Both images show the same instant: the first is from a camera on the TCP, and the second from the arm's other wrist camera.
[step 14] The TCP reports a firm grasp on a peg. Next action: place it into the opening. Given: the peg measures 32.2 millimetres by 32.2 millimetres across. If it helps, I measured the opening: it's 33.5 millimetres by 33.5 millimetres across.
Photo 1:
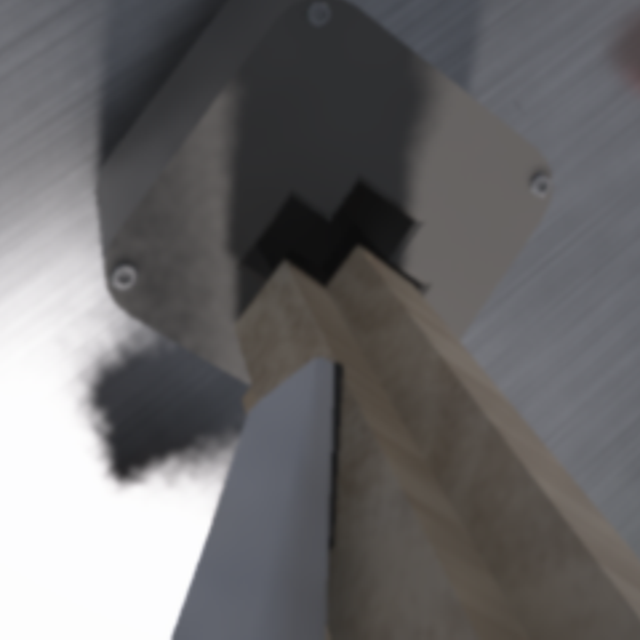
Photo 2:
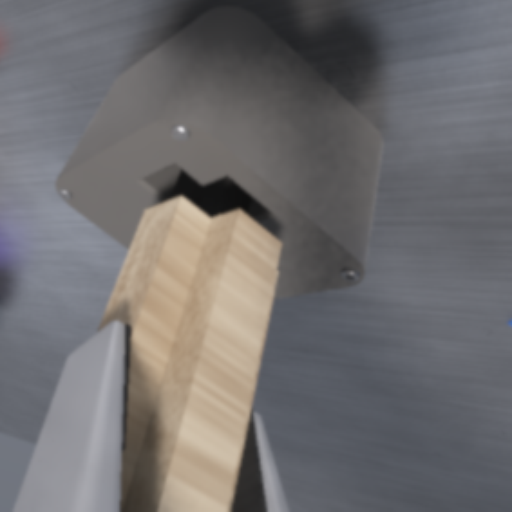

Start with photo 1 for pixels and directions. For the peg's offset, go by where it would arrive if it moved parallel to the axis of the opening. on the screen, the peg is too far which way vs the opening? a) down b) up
a

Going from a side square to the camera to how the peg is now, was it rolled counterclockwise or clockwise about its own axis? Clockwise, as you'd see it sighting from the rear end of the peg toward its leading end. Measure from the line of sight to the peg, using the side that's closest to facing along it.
Counterclockwise

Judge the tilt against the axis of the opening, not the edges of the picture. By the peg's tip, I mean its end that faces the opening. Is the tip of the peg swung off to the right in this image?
Yes.

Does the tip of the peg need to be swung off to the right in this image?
No.

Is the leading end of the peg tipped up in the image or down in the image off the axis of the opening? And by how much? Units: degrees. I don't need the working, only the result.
0 degrees

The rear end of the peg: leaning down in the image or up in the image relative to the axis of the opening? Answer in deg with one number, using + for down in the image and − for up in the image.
0

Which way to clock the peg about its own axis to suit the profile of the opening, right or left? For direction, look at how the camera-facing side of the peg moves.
Left

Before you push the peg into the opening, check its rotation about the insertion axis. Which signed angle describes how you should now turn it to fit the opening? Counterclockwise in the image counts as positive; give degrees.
+2°
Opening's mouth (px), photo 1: (337,276)
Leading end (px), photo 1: (330,341)
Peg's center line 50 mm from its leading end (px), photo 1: (433,538)
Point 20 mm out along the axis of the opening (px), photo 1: (373,325)
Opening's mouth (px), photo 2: (205,212)
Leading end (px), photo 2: (211,240)
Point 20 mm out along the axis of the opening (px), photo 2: (179,280)
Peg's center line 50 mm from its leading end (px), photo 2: (142,475)
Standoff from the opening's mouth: 10.7 mm
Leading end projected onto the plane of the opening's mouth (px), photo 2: (224,204)
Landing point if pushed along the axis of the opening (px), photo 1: (313,314)
